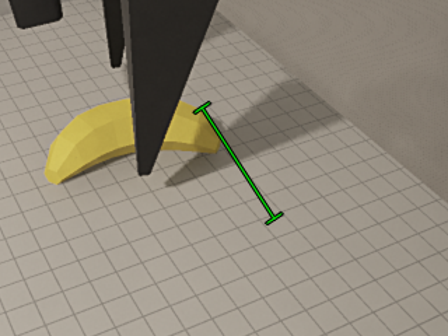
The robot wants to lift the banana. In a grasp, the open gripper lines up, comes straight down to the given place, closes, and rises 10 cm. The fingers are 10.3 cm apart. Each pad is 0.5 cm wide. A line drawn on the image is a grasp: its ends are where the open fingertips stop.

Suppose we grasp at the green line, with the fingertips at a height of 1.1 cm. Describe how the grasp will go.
A finger catches its edge, and pushes it aside.
